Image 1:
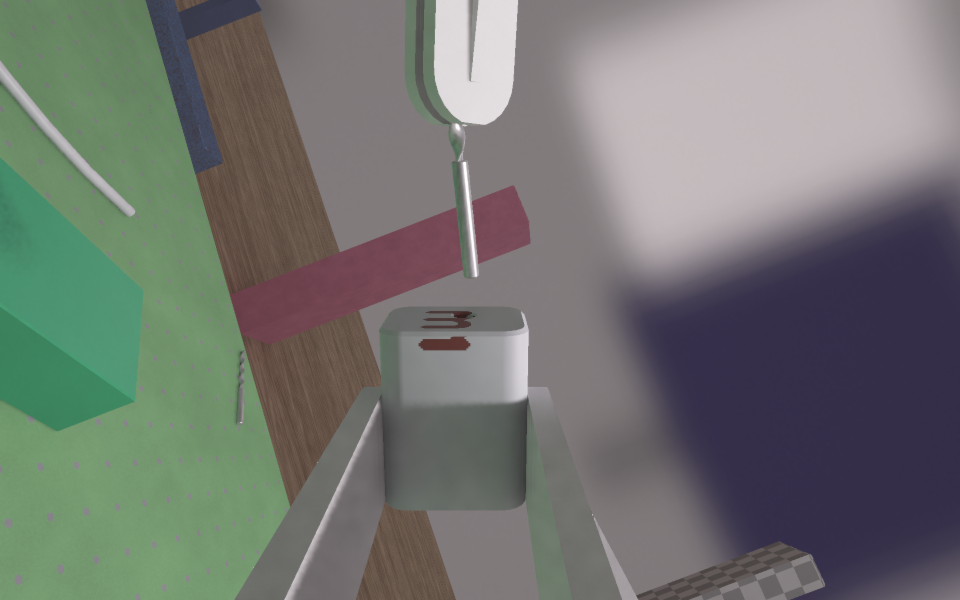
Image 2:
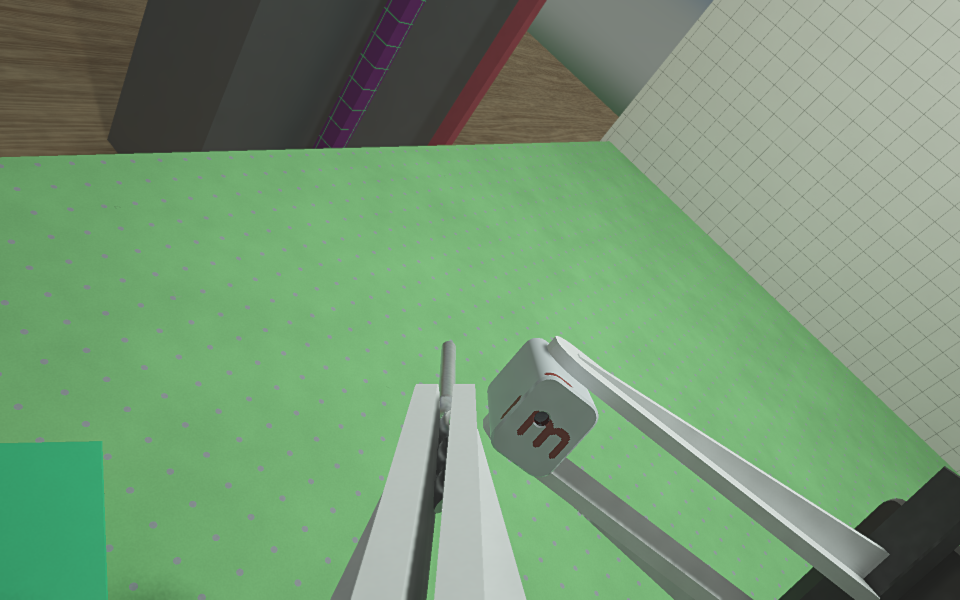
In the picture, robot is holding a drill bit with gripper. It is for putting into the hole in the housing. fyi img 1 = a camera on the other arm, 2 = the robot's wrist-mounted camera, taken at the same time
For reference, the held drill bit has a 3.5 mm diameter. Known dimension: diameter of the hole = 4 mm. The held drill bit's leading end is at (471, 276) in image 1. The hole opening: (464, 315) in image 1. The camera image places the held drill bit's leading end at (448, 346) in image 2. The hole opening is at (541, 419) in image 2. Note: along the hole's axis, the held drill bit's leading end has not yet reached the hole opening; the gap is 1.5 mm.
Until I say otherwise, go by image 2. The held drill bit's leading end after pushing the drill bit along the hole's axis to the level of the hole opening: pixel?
(448, 344)
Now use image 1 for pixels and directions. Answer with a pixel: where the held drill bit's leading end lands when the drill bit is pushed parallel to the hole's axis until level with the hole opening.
(471, 283)
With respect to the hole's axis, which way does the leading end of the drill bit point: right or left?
Right
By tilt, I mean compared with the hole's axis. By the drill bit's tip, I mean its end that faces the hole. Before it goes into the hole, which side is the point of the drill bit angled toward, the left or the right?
It's angled toward the right.
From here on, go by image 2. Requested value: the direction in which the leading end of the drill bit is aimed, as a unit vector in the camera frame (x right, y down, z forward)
[-0.03, -0.38, 0.92]
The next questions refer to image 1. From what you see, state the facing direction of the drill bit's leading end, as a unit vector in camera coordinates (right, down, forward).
[0.10, 0.95, 0.31]
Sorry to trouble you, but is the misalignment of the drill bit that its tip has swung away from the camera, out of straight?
Yes
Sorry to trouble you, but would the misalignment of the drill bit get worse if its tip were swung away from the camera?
Yes
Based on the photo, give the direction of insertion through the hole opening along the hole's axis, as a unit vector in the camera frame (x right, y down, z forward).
[0.00, 0.97, 0.22]
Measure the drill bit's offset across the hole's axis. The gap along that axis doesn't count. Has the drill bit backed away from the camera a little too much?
Yes
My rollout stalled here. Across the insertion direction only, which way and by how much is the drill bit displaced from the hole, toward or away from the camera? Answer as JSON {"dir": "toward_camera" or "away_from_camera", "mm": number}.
{"dir": "away_from_camera", "mm": 30.6}
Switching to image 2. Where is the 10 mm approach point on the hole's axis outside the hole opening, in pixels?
(546, 437)
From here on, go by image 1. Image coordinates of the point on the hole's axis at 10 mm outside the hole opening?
(463, 259)
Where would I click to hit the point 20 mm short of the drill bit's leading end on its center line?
(462, 187)
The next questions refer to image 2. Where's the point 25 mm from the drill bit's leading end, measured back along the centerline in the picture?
(446, 400)
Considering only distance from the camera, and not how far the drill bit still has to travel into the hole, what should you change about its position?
Move it farther from the camera
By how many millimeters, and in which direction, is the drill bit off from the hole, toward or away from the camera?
22.4 mm toward the camera
